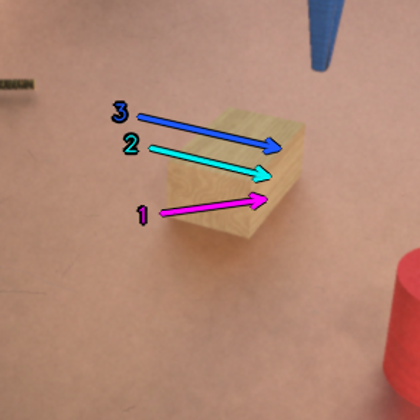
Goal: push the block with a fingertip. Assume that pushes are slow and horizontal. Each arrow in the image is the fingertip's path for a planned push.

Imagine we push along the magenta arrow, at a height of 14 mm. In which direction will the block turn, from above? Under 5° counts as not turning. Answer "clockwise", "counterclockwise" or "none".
counterclockwise

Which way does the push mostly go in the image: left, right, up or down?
right

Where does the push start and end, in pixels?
From (162, 213) to (263, 199)
